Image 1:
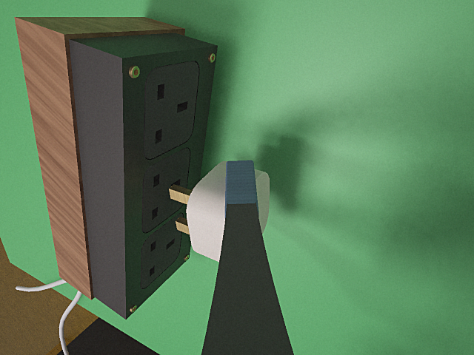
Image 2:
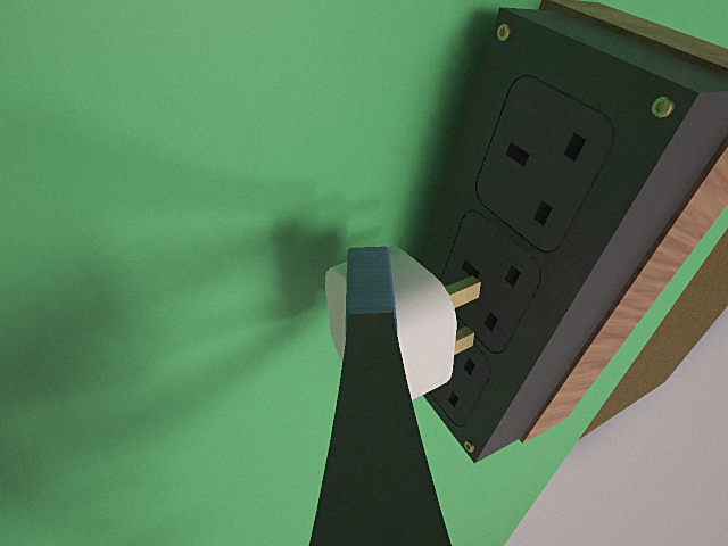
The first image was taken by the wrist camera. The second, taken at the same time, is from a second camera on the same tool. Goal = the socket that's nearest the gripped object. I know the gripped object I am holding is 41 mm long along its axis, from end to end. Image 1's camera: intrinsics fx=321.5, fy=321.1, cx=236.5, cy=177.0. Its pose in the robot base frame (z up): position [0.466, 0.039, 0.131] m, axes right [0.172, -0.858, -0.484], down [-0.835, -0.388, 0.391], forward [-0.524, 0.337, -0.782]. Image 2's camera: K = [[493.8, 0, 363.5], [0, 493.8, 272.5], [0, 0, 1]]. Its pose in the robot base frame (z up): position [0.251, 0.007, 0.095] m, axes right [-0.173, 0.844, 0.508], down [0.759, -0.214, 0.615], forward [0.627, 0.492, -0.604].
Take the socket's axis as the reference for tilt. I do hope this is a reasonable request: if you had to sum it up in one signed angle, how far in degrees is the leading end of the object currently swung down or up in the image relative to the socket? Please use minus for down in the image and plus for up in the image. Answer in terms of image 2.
+5.3°
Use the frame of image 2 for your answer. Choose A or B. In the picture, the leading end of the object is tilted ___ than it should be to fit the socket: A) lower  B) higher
B
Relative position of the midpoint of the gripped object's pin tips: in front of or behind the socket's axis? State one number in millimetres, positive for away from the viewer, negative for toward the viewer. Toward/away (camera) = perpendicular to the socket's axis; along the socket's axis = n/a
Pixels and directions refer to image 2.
1.2
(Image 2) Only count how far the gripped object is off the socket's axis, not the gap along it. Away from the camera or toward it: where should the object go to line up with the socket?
Toward it
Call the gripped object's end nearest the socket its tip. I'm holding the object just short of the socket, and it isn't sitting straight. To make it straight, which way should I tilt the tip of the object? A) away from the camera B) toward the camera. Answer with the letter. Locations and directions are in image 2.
A
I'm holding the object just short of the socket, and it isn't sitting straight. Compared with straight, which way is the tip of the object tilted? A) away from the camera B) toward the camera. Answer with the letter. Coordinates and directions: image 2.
B
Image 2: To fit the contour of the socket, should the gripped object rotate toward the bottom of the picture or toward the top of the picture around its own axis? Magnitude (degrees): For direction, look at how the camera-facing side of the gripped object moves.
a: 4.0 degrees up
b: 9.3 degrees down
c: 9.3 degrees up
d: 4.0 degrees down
b
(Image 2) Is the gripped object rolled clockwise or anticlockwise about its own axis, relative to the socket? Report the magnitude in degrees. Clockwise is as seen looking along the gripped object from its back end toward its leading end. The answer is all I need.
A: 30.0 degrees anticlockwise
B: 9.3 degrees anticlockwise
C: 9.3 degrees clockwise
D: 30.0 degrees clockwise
B
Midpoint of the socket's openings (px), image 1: (167, 190)
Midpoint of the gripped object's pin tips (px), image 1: (185, 197)
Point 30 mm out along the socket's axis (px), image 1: (211, 212)
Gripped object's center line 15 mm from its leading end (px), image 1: (208, 205)
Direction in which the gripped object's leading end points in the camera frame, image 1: [-0.87, -0.26, 0.41]
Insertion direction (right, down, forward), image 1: [-0.86, -0.39, 0.34]
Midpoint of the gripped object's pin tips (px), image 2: (455, 297)
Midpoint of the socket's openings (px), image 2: (483, 283)
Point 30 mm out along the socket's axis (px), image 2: (418, 303)
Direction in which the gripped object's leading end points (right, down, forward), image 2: [0.86, -0.33, 0.39]
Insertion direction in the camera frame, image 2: [0.84, -0.21, 0.49]
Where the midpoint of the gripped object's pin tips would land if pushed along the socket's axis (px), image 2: (482, 288)
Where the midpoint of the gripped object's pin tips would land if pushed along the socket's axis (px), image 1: (166, 187)
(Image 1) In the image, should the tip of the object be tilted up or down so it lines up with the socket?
up
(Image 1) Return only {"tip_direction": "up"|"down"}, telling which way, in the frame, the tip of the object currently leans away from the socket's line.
{"tip_direction": "down"}
